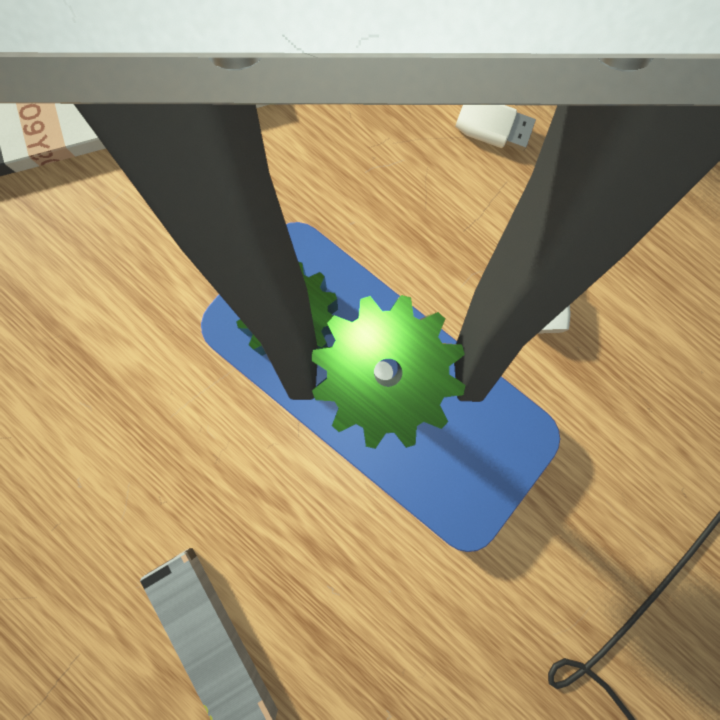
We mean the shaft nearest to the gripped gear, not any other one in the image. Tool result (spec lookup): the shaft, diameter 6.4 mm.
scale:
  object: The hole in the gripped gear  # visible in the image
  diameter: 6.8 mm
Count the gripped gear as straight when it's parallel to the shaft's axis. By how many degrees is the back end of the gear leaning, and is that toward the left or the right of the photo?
2.0°, toward the left.
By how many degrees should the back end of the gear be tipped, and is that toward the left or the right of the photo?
2.0°, toward the right.
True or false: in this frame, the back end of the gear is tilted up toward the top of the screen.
False
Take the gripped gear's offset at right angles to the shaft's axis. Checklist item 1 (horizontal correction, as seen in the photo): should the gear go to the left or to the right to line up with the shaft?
Left
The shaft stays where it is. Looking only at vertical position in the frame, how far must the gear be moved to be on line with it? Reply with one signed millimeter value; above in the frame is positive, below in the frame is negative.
-0.7 mm
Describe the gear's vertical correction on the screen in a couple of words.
Move it down
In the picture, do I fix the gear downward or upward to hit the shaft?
Fix it downward in the picture.
